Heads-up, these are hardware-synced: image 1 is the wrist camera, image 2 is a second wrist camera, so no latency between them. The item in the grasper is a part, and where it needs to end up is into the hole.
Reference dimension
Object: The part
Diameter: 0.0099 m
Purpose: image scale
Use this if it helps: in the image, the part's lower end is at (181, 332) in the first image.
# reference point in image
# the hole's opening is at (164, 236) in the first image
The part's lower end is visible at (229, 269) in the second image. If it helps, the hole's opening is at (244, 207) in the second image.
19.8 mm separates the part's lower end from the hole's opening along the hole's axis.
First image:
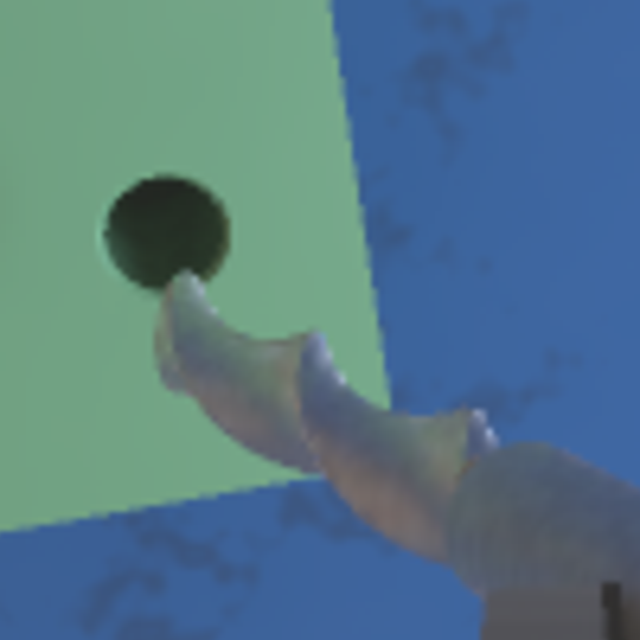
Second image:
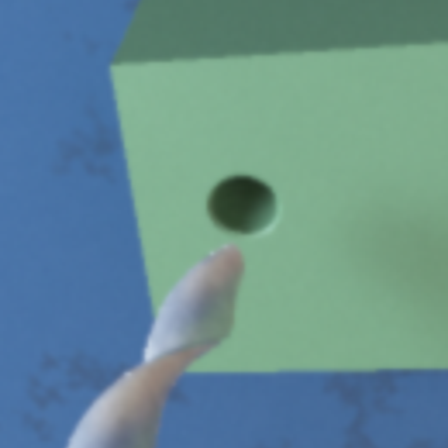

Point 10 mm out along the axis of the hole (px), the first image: (172, 274)
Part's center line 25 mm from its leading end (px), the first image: (306, 403)
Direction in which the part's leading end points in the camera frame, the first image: [-0.42, -0.05, 0.90]
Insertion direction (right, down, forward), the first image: [-0.15, -0.20, 0.97]
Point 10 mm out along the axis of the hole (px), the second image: (236, 241)
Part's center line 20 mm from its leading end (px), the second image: (168, 361)
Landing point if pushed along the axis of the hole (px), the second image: (244, 199)
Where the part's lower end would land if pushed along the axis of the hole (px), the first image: (164, 251)

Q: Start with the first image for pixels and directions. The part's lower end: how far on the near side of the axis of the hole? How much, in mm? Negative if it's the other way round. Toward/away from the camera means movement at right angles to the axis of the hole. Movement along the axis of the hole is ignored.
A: -1.4

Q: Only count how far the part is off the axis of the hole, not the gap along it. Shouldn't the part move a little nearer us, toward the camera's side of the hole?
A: Yes

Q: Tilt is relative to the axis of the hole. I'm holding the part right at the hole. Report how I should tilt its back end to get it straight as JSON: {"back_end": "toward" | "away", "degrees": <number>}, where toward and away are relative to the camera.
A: {"back_end": "away", "degrees": 5}

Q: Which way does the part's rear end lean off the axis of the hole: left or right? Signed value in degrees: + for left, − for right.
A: -17
